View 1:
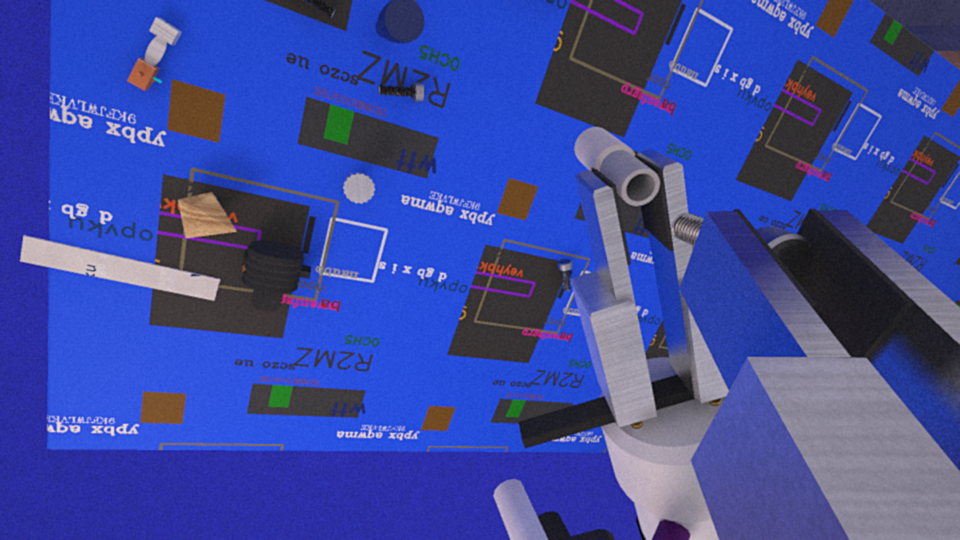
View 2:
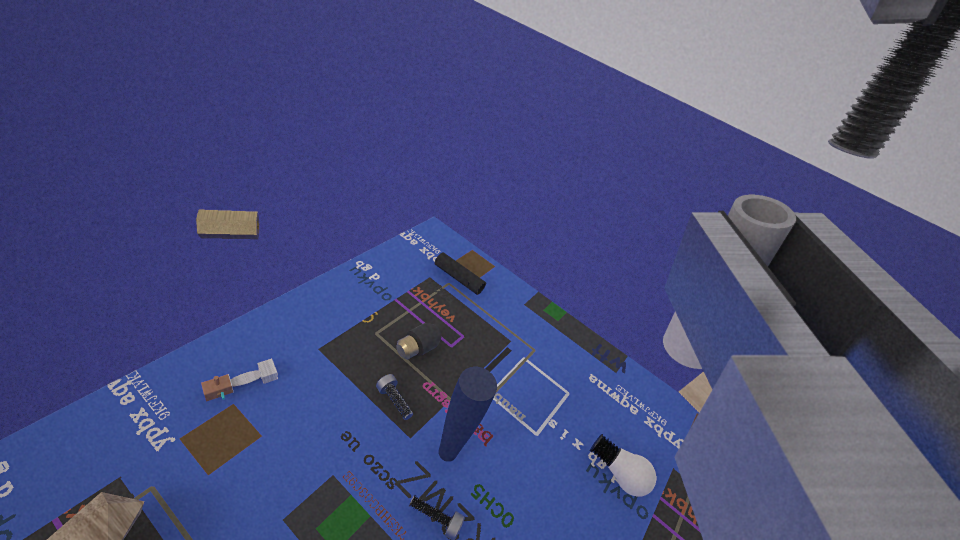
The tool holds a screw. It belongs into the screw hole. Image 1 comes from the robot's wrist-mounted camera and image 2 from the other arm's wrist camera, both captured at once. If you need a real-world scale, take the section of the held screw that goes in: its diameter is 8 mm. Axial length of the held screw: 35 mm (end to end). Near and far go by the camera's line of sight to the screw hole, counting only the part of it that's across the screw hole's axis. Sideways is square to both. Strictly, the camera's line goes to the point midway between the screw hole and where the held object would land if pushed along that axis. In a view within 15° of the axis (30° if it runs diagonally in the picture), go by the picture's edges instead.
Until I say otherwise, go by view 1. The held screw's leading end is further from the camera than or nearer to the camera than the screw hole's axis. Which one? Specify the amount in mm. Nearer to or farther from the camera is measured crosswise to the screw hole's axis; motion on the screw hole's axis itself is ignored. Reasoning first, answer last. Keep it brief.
View 1: tip at [683, 225], screw hole at [640, 187]
View 2: tip at [851, 149], screw hole at [764, 210]
Let g be the gap along the axis, d the offset away from view 1's camera, and s the offset downward in view 1
s ≈ 0.1 mm
In view 1 it looks 16.2 mm out along the axis: 0.53 g + 0.85 d = 16.2
In view 2 it looks 14.4 mm out along the axis: 0.87 g - 0.15 d - 0.47 s = 14.4
Solving: g = 18.0 mm, d = 7.9 mm
Final answer: Further, 7.9 mm

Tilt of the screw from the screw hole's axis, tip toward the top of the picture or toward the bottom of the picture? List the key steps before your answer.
Tip at [683, 225]
10 mm back along its center line: [706, 235]
If it were straight, that would be at [701, 241]
The difference has a component of 7.8 px toward the top of the picture
At about 4.05 px/mm, that's 7.8 / 4.05 = 1.9 mm
Its rear end leans asin(1.9 / 10) = 11° that way, so its tip points toward the bottom of the picture
Final answer: Down

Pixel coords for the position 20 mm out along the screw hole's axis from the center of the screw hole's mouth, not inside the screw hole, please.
[669, 212]

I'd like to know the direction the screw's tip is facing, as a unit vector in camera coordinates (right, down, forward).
[-0.20, -0.36, 0.91]

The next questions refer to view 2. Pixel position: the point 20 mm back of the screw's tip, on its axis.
[938, 23]

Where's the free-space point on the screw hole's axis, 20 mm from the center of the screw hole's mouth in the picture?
[812, 122]

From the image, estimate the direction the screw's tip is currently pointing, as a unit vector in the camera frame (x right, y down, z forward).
[-0.16, 0.79, 0.59]

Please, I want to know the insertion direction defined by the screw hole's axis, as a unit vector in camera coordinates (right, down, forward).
[0.00, 0.72, 0.69]

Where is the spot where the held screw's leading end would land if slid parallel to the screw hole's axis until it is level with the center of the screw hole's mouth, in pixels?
[800, 230]

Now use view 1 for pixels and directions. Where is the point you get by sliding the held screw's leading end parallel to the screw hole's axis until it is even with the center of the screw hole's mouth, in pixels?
[656, 201]
